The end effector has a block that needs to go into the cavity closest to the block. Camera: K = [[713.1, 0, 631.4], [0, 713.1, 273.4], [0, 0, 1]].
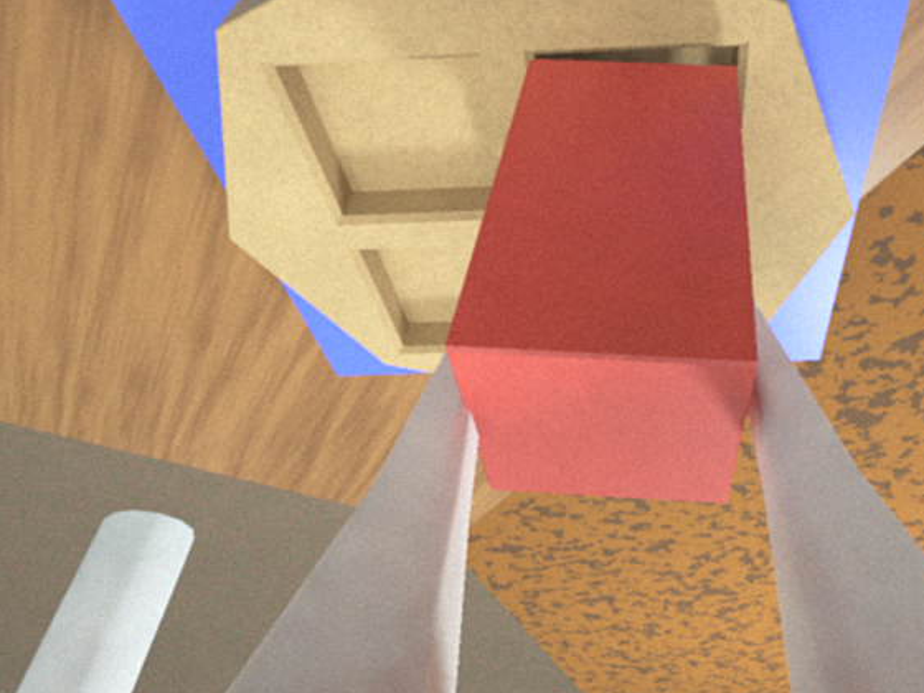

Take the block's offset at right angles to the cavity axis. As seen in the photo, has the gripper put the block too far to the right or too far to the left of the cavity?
It has put it too far to the left.
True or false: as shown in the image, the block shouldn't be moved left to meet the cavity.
True
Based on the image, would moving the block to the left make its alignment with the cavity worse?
Yes
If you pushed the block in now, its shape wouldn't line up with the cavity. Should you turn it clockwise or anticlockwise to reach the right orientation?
Turn it anticlockwise.
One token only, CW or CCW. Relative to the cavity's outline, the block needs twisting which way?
CCW
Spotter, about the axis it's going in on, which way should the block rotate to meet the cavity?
Counterclockwise
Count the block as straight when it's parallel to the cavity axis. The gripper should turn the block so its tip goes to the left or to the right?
So the tip goes to the left.
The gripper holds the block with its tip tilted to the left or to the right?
The tip is tilted to the right.
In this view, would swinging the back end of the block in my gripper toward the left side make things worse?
Yes
